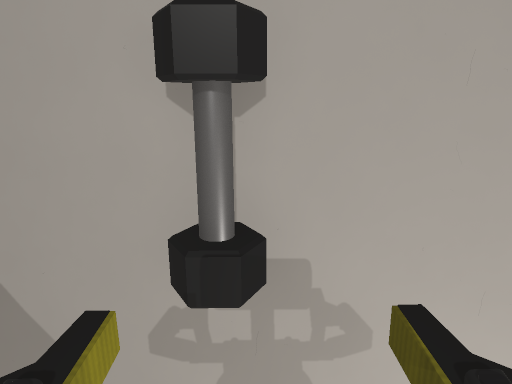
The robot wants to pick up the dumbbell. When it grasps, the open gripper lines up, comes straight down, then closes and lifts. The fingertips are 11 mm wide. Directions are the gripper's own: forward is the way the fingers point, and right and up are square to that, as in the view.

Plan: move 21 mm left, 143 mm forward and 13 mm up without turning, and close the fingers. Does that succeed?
No.

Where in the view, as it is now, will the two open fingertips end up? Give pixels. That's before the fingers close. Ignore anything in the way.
[162, 169] and [273, 167]

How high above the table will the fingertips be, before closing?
41 mm

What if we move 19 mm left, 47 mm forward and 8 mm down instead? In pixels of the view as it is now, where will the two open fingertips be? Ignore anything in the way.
[111, 274] and [292, 270]
